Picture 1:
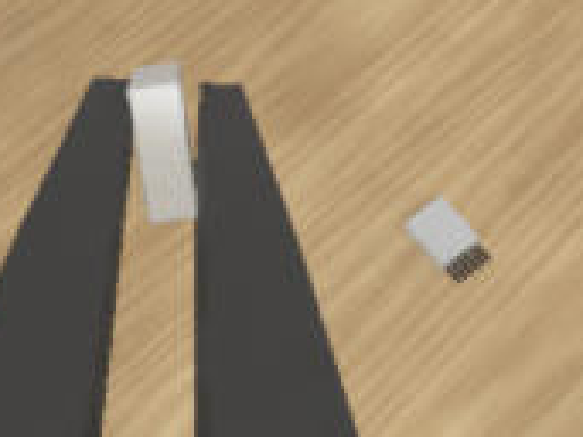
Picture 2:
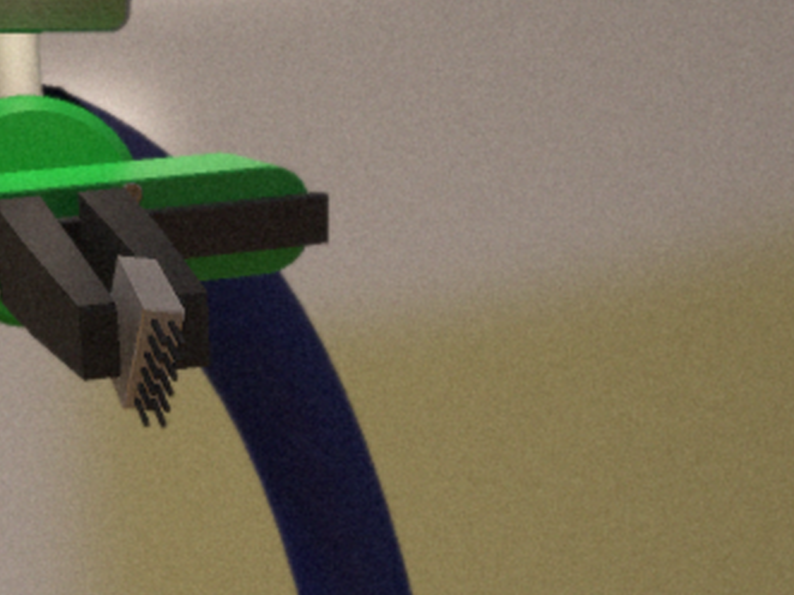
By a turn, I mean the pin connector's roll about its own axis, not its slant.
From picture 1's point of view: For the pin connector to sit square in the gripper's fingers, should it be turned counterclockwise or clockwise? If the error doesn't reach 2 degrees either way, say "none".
Clockwise
